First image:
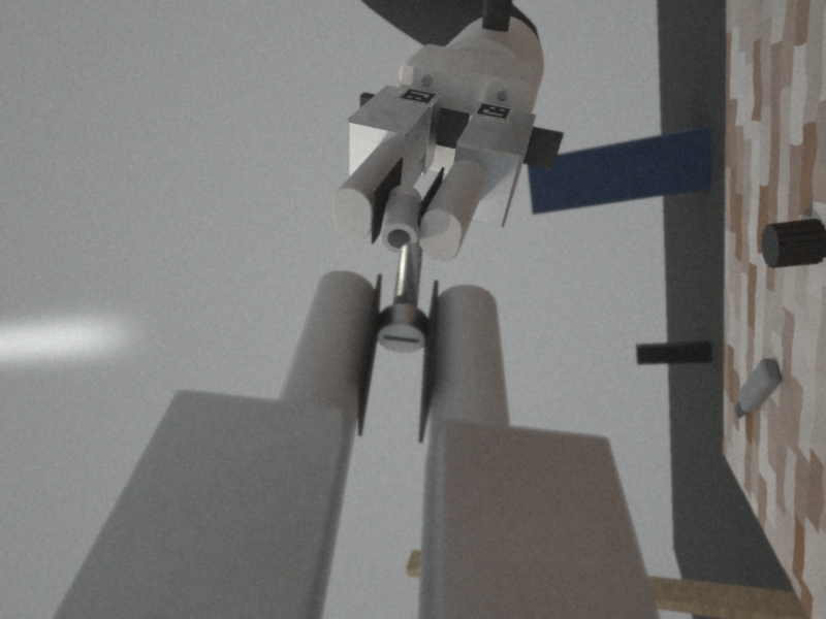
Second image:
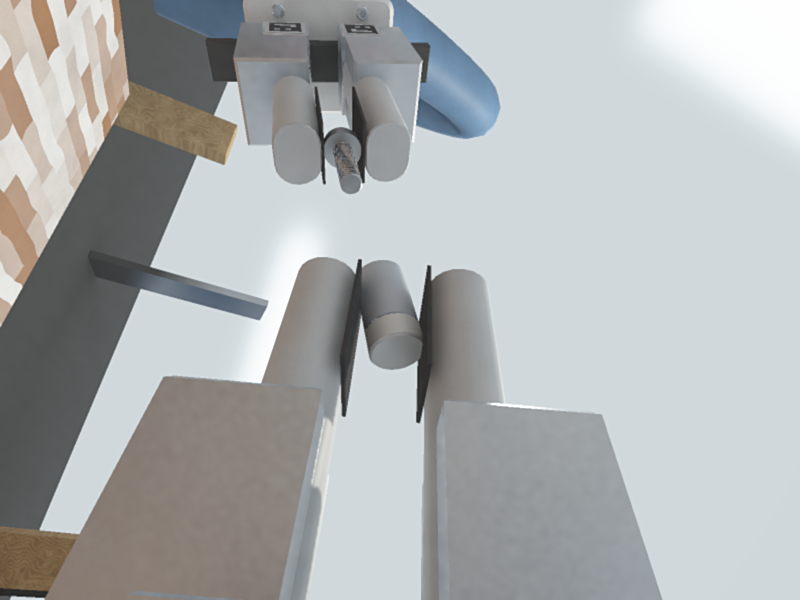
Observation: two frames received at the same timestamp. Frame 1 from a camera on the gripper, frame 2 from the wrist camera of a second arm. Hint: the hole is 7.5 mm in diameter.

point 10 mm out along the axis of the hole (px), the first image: (396, 258)
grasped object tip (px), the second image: (351, 184)
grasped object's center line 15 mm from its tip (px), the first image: (406, 292)
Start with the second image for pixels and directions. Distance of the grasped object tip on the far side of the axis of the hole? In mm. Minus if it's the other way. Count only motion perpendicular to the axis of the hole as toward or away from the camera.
-14
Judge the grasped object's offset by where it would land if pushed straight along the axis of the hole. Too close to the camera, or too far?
Too close.
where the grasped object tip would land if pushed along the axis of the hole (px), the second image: (363, 236)
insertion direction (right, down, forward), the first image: [0.07, -0.68, 0.73]
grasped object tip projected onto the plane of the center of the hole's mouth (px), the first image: (416, 204)
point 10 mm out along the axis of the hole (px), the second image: (373, 253)
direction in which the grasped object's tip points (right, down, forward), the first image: [0.09, -0.74, 0.67]
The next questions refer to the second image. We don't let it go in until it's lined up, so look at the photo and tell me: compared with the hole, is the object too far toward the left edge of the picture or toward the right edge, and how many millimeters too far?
Toward the left edge, 1 mm
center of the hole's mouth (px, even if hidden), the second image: (379, 278)
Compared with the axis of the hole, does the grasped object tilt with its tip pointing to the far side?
no
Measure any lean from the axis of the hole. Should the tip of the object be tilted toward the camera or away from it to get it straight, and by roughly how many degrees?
Away from the camera, 5°
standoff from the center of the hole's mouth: 23 mm
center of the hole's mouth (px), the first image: (399, 238)
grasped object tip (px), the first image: (411, 250)
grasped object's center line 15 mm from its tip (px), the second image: (345, 162)
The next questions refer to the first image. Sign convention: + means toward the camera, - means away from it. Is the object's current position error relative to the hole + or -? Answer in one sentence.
The error is +.
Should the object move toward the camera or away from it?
away
